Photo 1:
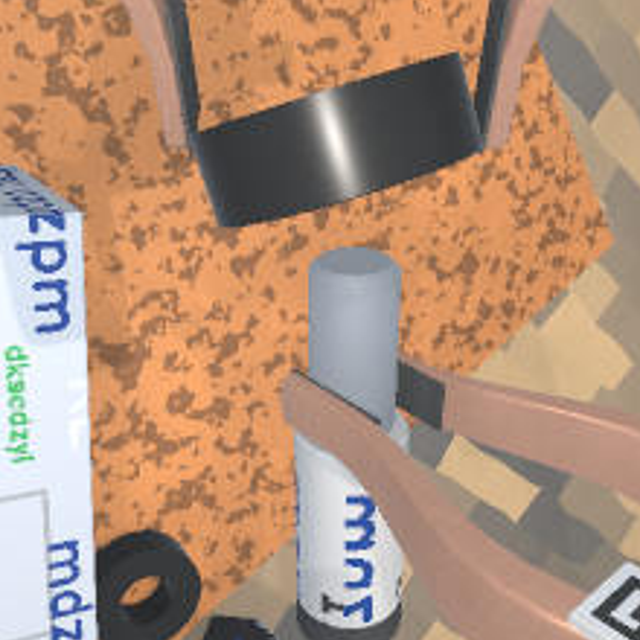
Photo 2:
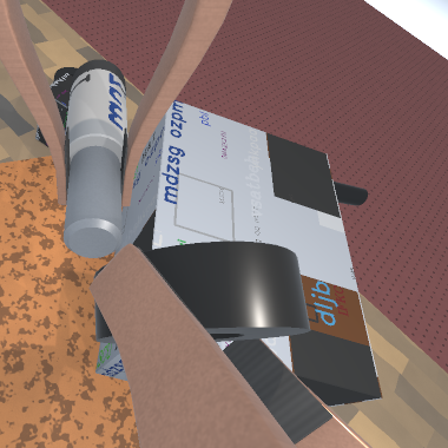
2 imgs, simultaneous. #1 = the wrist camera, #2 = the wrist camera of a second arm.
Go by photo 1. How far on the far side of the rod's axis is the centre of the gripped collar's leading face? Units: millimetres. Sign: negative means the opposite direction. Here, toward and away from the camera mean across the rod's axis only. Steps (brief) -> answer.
Photo 1: leading end at x=349, y=186, rod at x=354, y=260
Photo 2: leading end at x=188, y=273, rod at x=92, y=243
Let g be the gap along the axis, d the offset away from photo 1's camera, and s the offset to the right in photo 1
s ≈ -1.3 mm
In photo 1 it looks 12.6 mm out along the axis: 0.93 g + 0.38 d = 12.6
In photo 2 it looks 23.7 mm across the axis (right is positive): -0.71 d - 0.71 s = 23.7
Solving: g = 26.7 mm, d = -32.1 mm
So: -32.1
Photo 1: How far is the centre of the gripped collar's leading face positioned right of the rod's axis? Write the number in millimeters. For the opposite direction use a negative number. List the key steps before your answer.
Leading end at x=349, y=186, rod at x=354, y=260
Gap along the axis ≈ 26.9 mm
Pushed straight on, it lands at x=347, y=327
Its miss has a component of 6.3 px left
Scale that way ≈ 5.02 px/mm
Offset = 6.3 / 5.02 = 1.3 mm
So: -1.3
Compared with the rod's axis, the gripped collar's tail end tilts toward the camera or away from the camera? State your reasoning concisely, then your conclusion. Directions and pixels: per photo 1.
If it were straight, the gripped collar would be seen about 73° from end-on
It's seen about 85° from end-on
Its tail end leans 85 - 73 = 12° away from the camera, so its leading end points toward the camera
So: Away
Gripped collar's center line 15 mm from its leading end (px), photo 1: x=323, y=98
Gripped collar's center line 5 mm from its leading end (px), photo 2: x=190, y=292
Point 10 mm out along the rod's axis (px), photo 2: x=91, y=267
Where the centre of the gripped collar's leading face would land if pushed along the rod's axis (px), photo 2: x=176, y=197
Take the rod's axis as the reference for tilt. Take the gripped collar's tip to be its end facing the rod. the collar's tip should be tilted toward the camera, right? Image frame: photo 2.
no
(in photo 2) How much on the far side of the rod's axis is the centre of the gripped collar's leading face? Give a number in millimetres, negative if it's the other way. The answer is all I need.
-18.3
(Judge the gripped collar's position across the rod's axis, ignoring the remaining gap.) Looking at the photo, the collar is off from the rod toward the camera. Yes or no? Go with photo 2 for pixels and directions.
Yes
